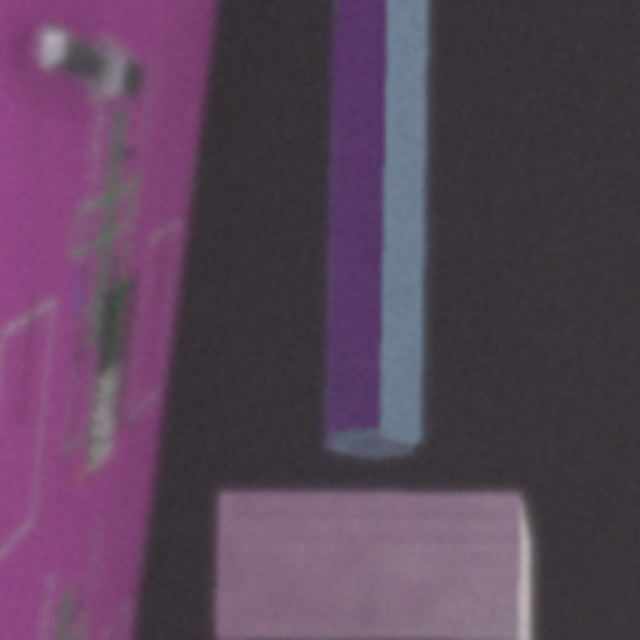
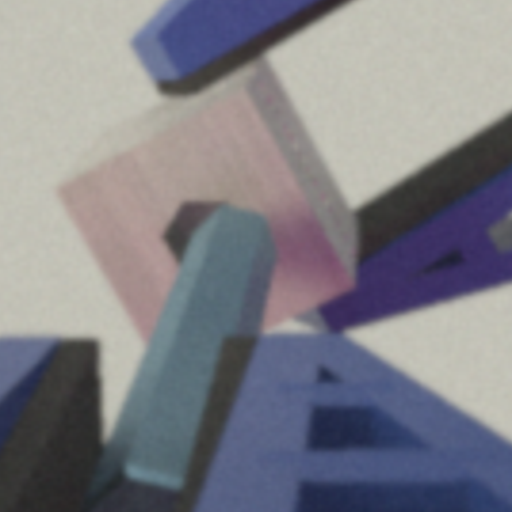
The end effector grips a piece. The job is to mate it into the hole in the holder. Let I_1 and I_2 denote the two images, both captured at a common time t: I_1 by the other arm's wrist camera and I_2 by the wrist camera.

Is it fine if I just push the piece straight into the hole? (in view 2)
No. Roll the piece 13 degrees counterclockwise, as seen from its tail end. Shift the piece 3.0 mm left and 0.6 mm down in the image. Then guide it straight in.
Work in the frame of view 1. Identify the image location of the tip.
(371, 447)
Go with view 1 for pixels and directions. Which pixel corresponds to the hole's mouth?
(388, 521)
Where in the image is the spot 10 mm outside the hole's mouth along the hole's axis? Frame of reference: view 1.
(390, 381)
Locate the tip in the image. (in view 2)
(236, 242)
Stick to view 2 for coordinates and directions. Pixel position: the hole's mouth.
(205, 237)
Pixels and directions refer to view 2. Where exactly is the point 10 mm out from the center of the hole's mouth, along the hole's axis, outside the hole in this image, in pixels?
(193, 267)
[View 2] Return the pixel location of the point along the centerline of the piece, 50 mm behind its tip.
(168, 457)
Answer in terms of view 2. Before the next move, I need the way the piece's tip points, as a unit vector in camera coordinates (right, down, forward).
[-0.01, -0.22, 0.97]
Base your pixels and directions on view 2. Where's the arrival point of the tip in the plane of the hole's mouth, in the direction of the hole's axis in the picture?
(240, 230)
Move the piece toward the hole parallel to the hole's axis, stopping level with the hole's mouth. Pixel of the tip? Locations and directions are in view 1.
(370, 512)
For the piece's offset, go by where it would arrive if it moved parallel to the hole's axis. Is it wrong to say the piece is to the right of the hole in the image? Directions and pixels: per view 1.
Yes
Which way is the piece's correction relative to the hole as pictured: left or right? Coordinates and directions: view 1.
Right
